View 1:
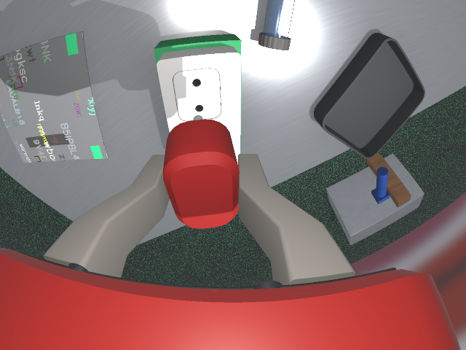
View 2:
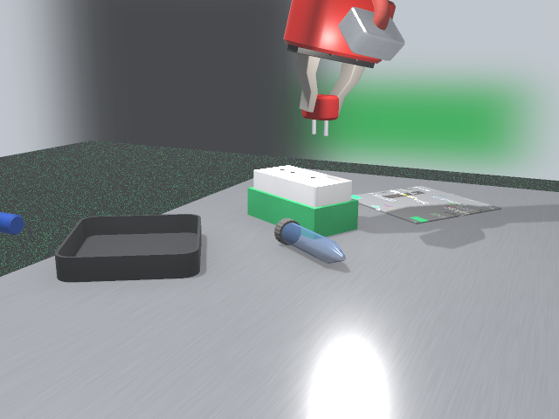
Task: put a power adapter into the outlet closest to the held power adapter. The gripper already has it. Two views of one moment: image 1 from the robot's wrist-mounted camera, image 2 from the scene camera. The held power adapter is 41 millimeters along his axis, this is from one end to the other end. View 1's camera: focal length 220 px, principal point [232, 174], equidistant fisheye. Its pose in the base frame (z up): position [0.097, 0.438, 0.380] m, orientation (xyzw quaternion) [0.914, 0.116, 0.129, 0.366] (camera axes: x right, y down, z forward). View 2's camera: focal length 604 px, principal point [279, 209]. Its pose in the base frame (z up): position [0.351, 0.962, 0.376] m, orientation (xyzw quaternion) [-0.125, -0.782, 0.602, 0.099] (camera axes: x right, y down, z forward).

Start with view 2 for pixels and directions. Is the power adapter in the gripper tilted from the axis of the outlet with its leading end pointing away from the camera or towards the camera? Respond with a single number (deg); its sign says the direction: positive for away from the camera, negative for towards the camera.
0
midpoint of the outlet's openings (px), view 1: [197, 95]
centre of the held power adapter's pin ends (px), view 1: [200, 135]
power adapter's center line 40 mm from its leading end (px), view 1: [204, 200]
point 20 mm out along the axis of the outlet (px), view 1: [198, 109]
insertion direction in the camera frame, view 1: [-0.15, -0.70, 0.70]
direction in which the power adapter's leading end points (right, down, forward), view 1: [-0.15, -0.70, 0.69]
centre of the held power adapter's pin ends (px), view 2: [319, 135]
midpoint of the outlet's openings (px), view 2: [318, 179]
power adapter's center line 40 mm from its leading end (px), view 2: [320, 95]
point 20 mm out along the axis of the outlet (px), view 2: [319, 160]
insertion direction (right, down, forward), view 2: [0.00, 0.97, 0.26]
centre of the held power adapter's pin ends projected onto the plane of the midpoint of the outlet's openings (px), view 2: [318, 179]
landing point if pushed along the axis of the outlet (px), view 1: [198, 96]
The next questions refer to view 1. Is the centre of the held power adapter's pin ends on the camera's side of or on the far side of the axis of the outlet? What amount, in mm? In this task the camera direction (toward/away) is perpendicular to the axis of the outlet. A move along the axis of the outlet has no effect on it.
far side, 0.1 mm
